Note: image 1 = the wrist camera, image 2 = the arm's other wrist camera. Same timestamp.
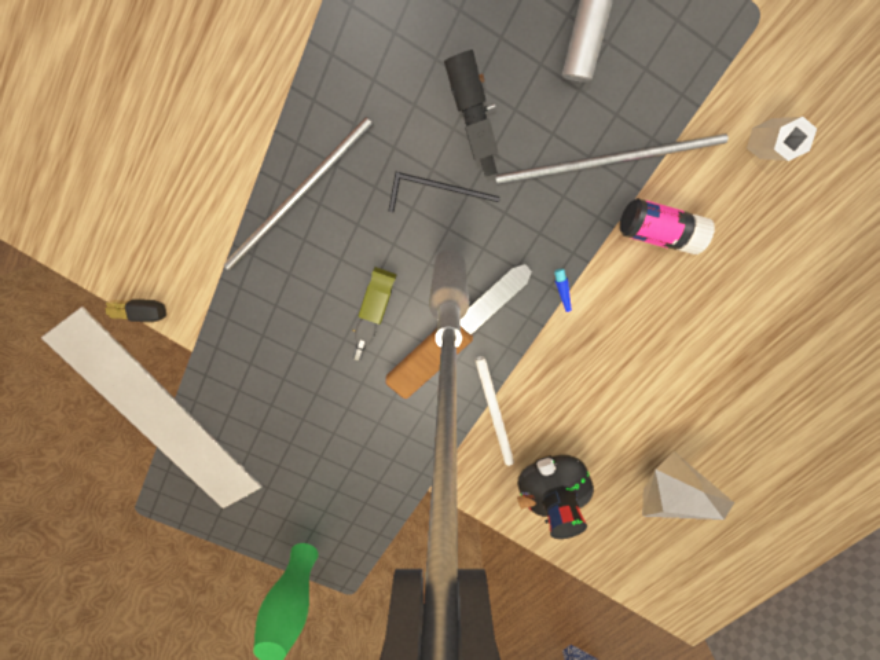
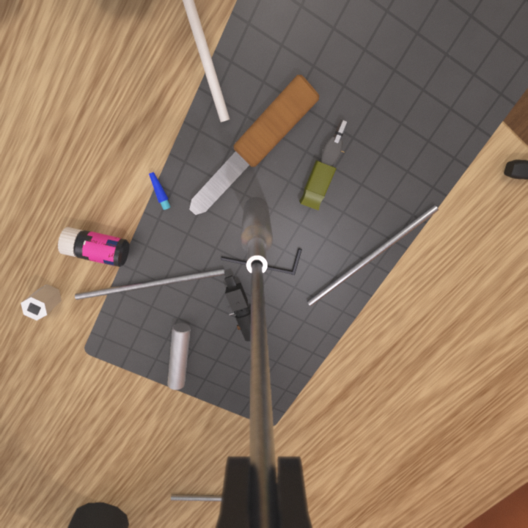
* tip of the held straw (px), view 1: (448, 334)
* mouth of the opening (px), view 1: (448, 338)
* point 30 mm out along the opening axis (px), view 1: (448, 370)
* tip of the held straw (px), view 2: (256, 268)
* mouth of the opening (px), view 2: (256, 265)
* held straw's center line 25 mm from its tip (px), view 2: (257, 288)
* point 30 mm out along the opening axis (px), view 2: (257, 290)
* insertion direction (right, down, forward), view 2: [-0.02, -0.38, 0.92]
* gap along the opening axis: 0 mm
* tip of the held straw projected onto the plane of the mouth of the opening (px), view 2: (256, 268)
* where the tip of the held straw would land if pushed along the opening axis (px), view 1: (448, 334)

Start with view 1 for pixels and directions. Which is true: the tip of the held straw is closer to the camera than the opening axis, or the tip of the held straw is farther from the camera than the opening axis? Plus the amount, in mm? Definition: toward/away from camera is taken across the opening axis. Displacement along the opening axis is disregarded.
2 mm closer

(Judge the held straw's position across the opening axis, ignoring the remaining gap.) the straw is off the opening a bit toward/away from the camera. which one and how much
toward, 2 mm
